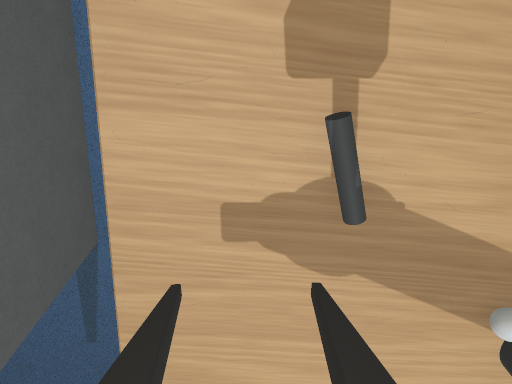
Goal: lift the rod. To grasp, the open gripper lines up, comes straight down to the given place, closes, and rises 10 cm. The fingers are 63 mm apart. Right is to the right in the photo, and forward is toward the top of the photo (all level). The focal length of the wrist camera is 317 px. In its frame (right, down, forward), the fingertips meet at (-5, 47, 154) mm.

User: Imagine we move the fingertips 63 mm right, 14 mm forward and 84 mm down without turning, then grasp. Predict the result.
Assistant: It's held firmly, and lifts cleanly.
